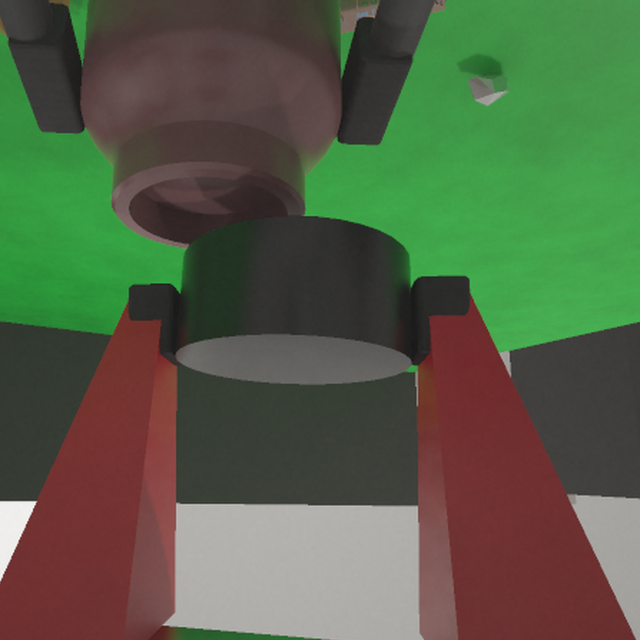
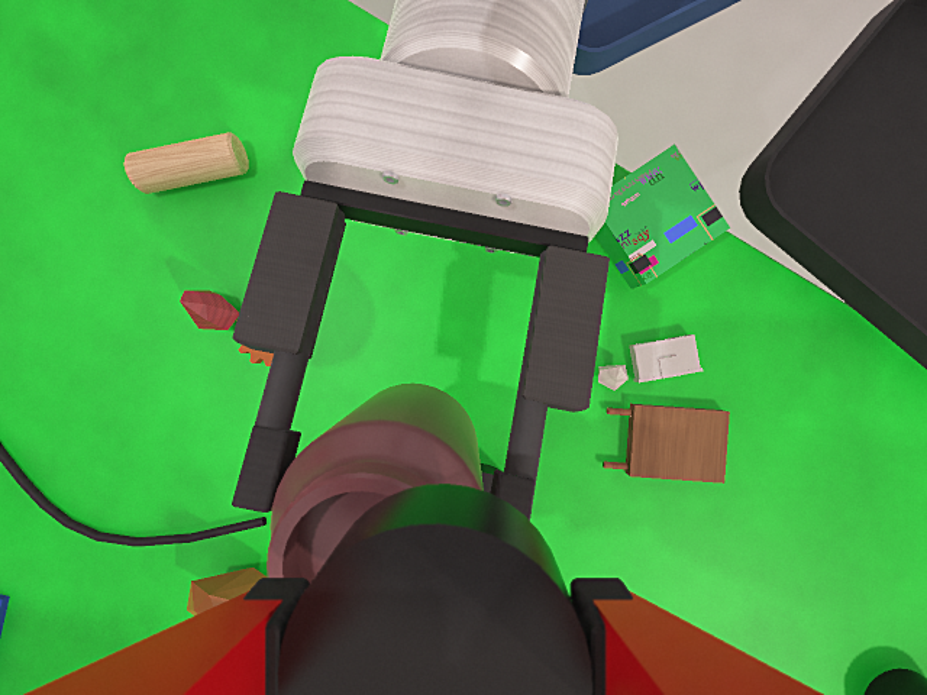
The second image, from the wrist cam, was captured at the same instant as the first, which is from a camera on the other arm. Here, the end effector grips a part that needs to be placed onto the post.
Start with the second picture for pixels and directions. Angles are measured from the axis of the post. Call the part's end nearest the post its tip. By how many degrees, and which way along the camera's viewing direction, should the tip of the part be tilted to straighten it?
2.3° toward the camera
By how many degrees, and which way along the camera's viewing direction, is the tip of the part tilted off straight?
2.3° away from the camera
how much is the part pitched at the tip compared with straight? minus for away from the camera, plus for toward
-2.3°
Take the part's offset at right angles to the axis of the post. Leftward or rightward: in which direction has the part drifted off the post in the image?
Rightward
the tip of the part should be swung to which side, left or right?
left
